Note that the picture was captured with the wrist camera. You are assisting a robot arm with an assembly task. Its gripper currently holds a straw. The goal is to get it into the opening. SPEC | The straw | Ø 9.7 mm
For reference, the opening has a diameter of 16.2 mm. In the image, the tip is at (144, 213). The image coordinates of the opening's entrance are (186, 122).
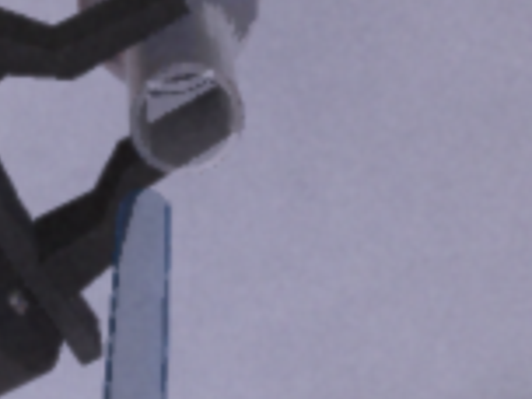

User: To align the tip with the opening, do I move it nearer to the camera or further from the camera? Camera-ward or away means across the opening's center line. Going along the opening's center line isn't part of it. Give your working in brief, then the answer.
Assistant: Tip at (144, 213), opening at (186, 122)
Gap along the axis ≈ 0.5 mm
Pushed straight in, it lands at (144, 211)
Its miss has a component of 82.9 px further from the camera
Scale that way ≈ 5.37 px/mm
Offset = 82.9 / 5.37 = 15.4 mm
Answer: Nearer
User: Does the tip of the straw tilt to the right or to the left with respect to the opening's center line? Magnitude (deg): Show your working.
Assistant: Tip at (144, 213)
30 mm back along its center line: (139, 314)
If it were straight, that would be at (150, 308)
The difference has a component of 12.0 px to the left
At about 6.23 px/mm, that's 12.0 / 6.23 = 1.9 mm
Its rear end leans asin(1.9 / 30) = 4° that way, so its tip points to the right
Answer: 4° right
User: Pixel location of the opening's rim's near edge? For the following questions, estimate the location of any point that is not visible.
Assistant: (182, 74)
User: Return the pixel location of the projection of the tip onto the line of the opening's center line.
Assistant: (186, 123)
